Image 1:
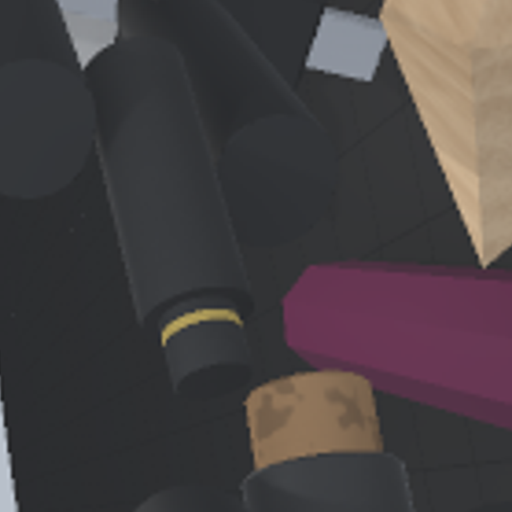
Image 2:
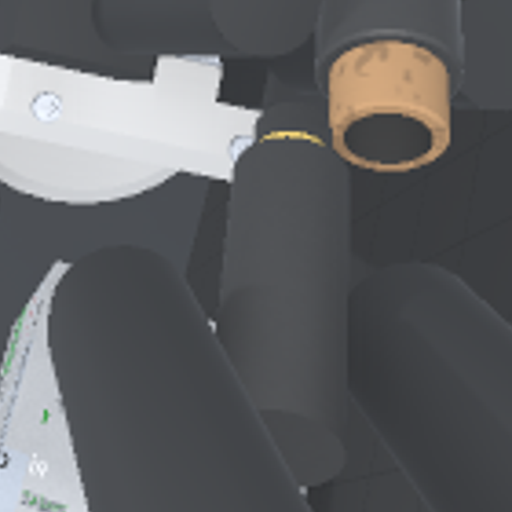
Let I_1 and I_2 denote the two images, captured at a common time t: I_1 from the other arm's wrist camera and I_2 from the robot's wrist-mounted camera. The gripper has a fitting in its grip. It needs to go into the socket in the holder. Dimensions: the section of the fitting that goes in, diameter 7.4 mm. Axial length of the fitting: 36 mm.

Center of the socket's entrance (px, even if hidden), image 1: [306, 390]
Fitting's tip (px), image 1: [214, 381]
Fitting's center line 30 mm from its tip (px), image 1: [144, 120]
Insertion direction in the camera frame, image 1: [0.08, 0.92, -0.38]
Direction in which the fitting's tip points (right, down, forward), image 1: [0.16, 0.85, -0.50]
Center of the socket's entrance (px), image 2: [388, 139]
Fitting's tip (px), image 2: [293, 127]
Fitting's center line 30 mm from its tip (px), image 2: [278, 380]
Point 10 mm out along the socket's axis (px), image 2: [388, 225]
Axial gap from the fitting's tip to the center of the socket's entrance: 0.7 mm
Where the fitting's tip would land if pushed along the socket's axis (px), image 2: [293, 122]
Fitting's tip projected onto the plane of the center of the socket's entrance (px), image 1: [215, 389]
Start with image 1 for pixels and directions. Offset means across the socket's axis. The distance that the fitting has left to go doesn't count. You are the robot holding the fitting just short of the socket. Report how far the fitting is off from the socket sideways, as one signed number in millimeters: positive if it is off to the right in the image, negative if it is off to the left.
-8.0 mm
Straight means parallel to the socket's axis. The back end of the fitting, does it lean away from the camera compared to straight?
Yes
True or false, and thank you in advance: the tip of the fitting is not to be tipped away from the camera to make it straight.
False
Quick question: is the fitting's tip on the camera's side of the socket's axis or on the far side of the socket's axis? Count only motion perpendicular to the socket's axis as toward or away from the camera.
Camera's side
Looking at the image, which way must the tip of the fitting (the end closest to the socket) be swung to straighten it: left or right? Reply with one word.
left
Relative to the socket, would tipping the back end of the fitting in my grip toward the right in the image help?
Yes
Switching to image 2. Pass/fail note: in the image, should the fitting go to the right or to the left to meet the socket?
To the right
